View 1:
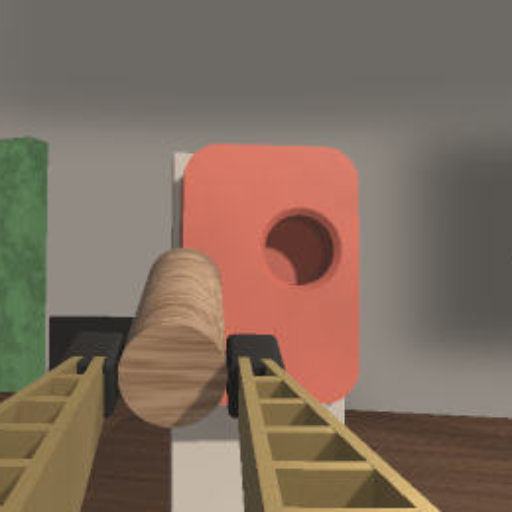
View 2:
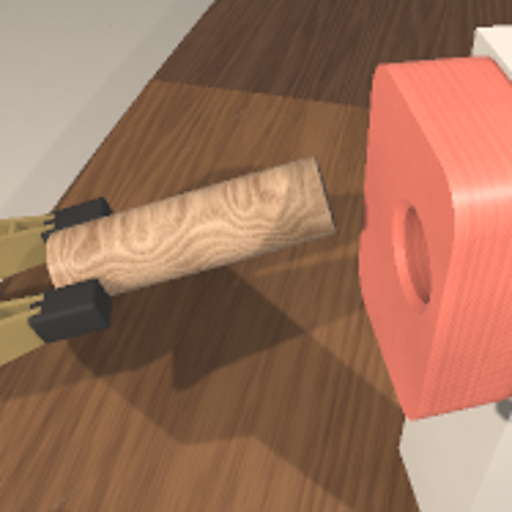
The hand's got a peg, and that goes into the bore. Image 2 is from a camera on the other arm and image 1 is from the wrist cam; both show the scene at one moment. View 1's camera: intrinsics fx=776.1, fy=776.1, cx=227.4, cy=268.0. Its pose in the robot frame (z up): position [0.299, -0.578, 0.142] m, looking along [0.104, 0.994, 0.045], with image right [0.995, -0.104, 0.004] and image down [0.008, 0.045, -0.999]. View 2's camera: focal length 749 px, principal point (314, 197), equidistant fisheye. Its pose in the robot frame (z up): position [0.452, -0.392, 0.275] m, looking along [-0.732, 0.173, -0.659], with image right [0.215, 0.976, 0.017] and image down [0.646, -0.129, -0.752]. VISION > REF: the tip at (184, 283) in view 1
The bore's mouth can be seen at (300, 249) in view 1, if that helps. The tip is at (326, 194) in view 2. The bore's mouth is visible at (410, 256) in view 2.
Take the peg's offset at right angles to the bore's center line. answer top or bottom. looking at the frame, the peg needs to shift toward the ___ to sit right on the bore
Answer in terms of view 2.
bottom
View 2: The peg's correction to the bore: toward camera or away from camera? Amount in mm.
Toward camera, 33 mm.
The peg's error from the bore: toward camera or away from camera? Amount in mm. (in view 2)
Away from camera, 33 mm.
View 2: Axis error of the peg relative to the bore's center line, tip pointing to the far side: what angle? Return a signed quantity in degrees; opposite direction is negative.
-14.0
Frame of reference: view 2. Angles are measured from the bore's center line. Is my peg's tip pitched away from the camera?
No.
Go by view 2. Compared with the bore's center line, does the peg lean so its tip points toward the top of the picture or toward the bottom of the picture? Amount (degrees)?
Up, 7.6°
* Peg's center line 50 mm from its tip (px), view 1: (177, 336)
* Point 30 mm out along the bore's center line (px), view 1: (323, 242)
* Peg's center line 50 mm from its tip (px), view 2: (146, 245)
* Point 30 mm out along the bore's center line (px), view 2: (275, 277)
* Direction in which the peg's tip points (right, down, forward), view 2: [0.96, -0.27, -0.06]
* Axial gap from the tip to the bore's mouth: 10 mm
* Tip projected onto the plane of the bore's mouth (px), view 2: (364, 189)
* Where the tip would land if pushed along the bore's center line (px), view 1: (182, 284)
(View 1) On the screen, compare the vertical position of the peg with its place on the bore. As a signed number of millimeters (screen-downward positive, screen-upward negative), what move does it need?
-11 mm
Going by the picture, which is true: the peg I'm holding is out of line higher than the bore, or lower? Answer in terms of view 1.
lower
